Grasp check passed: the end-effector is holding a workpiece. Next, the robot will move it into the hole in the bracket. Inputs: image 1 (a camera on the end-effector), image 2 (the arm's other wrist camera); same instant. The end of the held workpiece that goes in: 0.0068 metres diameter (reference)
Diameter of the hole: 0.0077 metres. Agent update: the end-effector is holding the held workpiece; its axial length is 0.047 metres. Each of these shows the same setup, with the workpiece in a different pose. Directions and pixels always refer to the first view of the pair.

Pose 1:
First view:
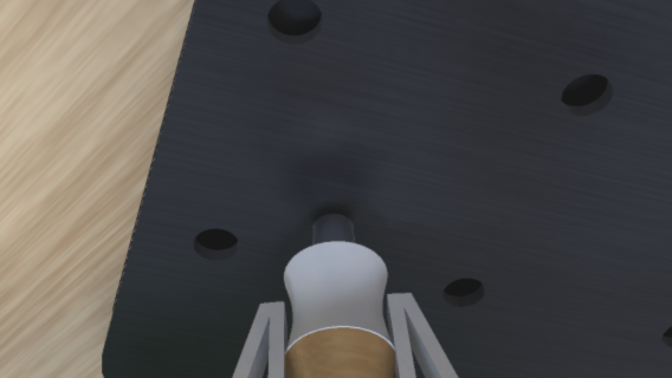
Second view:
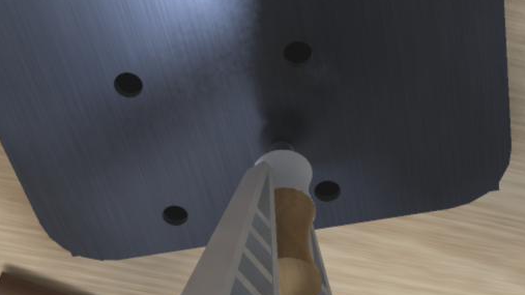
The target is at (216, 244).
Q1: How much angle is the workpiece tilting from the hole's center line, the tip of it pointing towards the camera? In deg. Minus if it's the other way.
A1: +1
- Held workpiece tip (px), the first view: (333, 227)
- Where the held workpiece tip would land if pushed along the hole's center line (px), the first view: (332, 223)
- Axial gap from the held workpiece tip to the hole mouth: 0.9 mm

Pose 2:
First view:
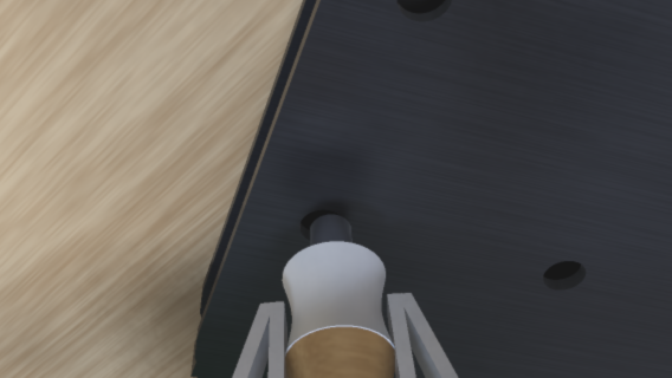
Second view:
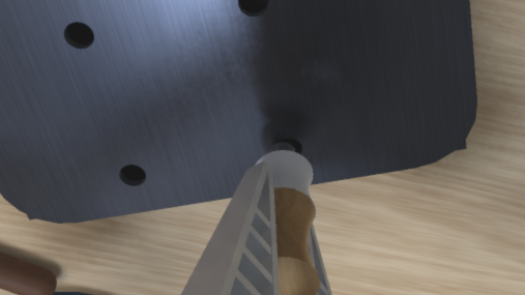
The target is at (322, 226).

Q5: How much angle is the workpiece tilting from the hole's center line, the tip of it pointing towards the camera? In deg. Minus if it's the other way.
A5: 0
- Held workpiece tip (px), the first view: (330, 228)
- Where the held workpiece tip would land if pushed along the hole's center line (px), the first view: (329, 221)
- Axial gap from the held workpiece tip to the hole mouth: 1.7 mm
